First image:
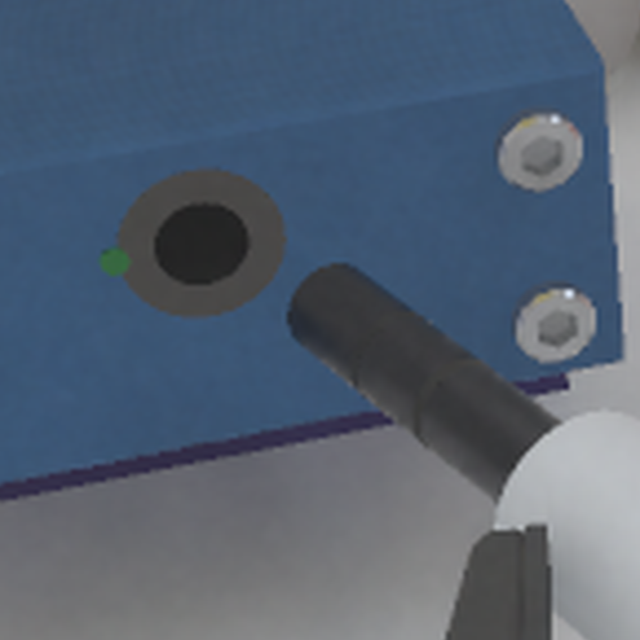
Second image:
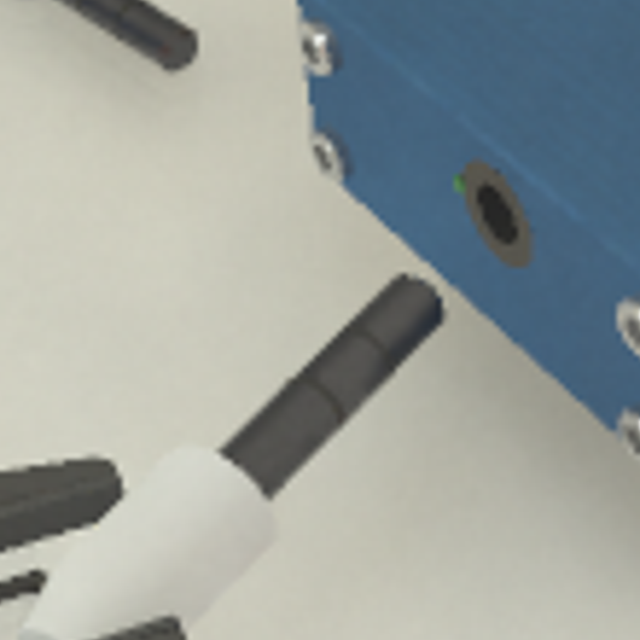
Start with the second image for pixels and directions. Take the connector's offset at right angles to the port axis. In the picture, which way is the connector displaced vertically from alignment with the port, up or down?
Down
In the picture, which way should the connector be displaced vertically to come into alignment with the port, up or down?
Up
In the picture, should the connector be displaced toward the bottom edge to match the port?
No
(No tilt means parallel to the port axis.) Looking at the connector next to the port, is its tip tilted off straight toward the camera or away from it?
Its tip is tilted off away from the camera.
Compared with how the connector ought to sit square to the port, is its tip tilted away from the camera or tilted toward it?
Away from the camera
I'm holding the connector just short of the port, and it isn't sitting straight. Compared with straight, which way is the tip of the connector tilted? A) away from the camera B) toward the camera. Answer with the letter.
A
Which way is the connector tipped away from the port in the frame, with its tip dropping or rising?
rising
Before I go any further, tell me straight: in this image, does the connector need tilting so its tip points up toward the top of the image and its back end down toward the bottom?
No
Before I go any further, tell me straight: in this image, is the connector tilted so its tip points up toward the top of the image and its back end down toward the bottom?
Yes
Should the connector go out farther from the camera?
Yes
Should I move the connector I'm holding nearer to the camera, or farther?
I should move it farther.
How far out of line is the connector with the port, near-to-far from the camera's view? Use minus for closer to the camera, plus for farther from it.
-5.4 mm
